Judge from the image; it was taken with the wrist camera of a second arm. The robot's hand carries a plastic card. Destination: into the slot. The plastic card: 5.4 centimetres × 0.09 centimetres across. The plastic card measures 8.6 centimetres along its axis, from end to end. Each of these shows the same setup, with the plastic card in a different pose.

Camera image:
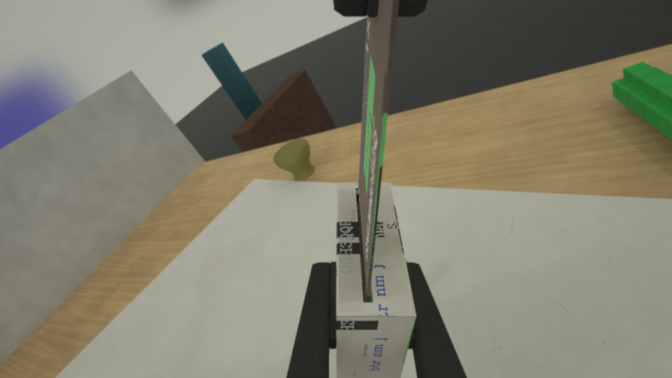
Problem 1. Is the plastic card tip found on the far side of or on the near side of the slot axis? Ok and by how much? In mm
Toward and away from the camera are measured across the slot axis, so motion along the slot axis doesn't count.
0 mm
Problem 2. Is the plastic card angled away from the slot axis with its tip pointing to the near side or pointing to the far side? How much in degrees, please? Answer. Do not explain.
0°
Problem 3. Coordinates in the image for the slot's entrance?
[362, 235]
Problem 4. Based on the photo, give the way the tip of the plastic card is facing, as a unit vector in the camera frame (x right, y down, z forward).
[0.00, 0.78, 0.63]
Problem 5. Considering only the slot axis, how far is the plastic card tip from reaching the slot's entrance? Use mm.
2 mm

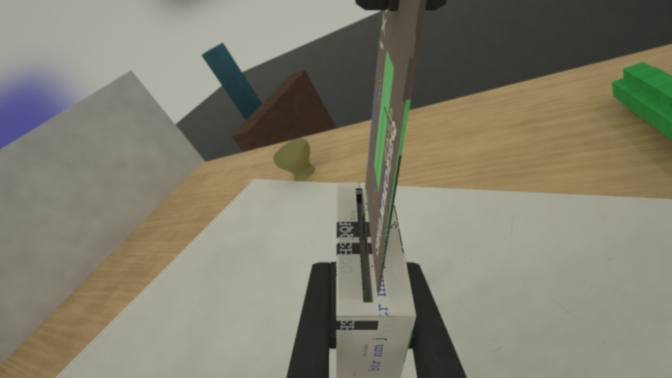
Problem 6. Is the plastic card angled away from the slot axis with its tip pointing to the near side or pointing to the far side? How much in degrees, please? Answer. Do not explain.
2° to the near side
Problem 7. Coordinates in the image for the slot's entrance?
[362, 235]
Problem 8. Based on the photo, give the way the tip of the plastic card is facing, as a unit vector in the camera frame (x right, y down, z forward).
[-0.03, 0.80, 0.60]
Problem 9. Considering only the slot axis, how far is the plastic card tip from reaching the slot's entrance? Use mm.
2 mm

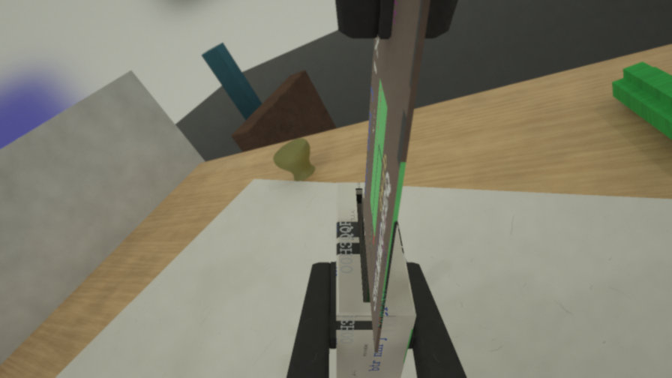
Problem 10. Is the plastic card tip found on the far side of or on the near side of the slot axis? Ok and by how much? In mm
18 mm to the near side
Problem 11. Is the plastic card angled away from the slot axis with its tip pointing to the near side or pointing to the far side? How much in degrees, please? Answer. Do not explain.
0°
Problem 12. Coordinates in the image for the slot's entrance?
[362, 235]
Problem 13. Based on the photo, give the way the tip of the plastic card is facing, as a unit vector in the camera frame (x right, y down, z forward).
[0.00, 0.78, 0.63]
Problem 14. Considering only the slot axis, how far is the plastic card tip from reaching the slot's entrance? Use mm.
2 mm

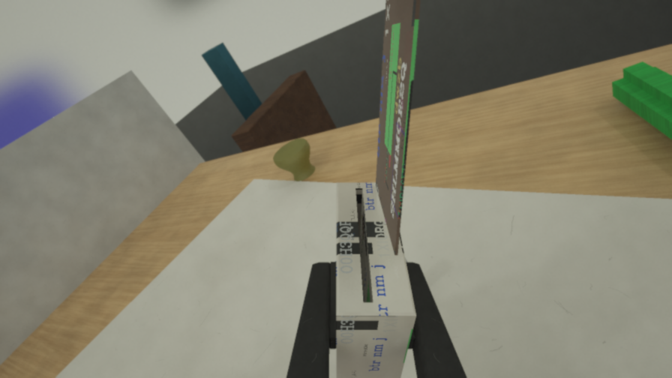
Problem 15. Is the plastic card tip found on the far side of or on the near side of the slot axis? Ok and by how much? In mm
3 mm to the far side
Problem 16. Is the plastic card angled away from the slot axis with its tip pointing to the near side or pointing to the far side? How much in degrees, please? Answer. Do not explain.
16° to the near side
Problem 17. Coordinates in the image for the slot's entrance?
[362, 235]
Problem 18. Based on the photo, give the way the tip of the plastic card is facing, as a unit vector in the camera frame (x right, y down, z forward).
[-0.01, 0.92, 0.39]
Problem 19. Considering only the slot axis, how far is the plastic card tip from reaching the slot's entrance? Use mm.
9 mm

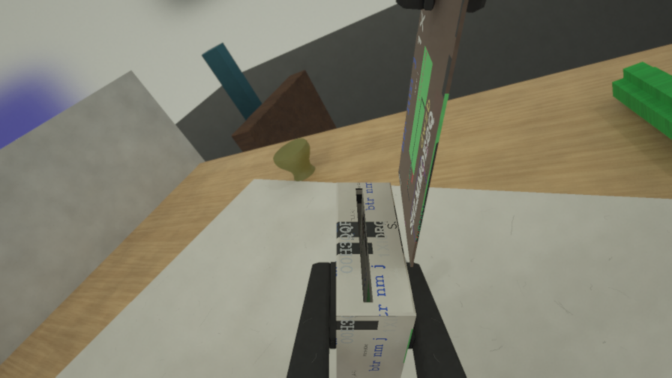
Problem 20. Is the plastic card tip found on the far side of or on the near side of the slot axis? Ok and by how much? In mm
15 mm to the far side
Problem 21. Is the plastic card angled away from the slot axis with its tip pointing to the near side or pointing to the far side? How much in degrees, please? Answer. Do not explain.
0°
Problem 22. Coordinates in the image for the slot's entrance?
[362, 235]
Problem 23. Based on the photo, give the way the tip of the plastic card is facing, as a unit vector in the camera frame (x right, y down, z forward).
[0.00, 0.78, 0.63]
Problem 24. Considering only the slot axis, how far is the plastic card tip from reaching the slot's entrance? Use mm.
0 mm

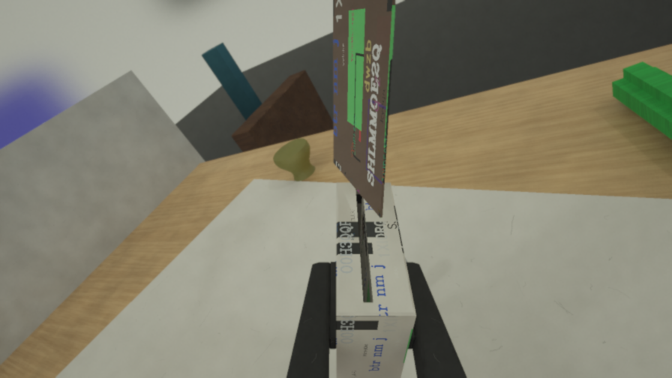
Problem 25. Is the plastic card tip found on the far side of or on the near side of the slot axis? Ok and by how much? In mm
18 mm to the far side
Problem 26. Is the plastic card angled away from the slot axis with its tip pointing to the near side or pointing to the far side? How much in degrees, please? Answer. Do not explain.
15° to the near side
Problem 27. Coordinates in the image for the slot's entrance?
[362, 235]
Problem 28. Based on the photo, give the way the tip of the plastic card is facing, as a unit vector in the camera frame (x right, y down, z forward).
[0.00, 0.91, 0.41]
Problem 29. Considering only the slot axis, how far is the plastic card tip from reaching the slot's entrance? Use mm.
9 mm

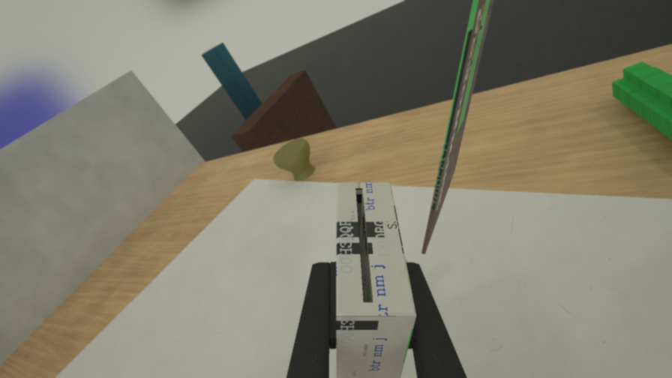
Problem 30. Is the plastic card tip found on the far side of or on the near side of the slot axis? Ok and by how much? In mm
6 mm to the near side
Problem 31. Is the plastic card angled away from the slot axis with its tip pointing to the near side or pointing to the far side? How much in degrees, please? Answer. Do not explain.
12° to the near side
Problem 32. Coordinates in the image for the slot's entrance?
[362, 235]
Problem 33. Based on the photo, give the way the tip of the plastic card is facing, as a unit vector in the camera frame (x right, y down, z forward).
[-0.05, 0.89, 0.46]
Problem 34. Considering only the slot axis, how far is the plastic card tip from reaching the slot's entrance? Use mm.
26 mm

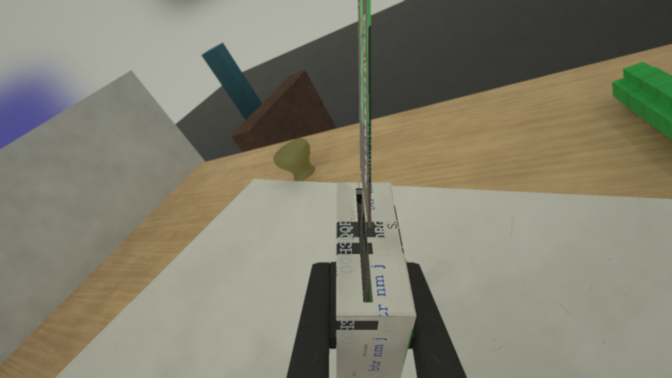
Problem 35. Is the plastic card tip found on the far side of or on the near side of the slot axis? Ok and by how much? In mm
1 mm to the far side
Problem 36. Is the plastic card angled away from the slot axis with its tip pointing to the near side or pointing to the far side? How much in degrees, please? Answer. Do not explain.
20° to the near side
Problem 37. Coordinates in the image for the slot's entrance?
[362, 235]
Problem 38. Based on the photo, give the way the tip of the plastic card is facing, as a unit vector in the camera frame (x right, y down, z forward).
[0.03, 0.95, 0.32]
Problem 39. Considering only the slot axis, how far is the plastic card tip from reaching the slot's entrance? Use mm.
20 mm
